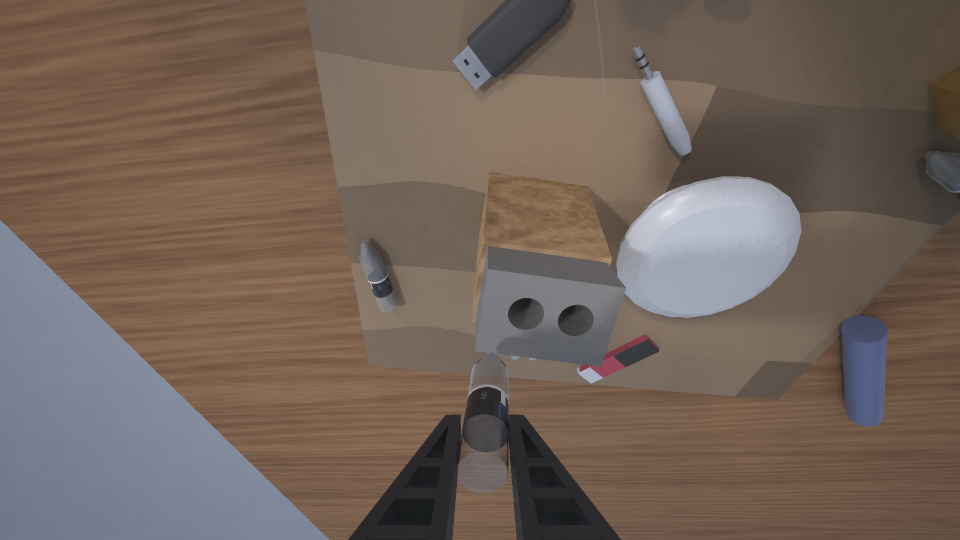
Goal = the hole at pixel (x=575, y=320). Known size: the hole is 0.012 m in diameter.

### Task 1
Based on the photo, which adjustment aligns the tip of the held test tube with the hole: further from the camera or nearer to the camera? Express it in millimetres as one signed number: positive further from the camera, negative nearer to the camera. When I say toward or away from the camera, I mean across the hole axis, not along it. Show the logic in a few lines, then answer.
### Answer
Leading end at (491, 355), hole at (575, 320)
Gap along the axis ≈ 5.9 mm
Pushed straight in, it lands at (491, 345)
Its miss has a component of 8.8 px further from the camera
Scale that way ≈ 2.54 px/mm
Offset = 8.8 / 2.54 = 3.5 mm
So: -3.5
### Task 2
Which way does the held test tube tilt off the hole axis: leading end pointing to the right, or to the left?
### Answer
Right
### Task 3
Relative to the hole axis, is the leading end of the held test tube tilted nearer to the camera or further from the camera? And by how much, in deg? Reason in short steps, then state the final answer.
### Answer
If it were straight, the held test tube would be seen about 35° from end-on
It's seen about 31° from end-on
Its tail end leans 35 - 31 = 4° nearer to the camera, so its leading end points further from the camera
So: 4° further
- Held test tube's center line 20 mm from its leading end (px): (488, 393)
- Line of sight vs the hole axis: 32°
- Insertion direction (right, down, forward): [0.00, -0.38, 0.92]
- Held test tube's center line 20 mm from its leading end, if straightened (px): (492, 396)
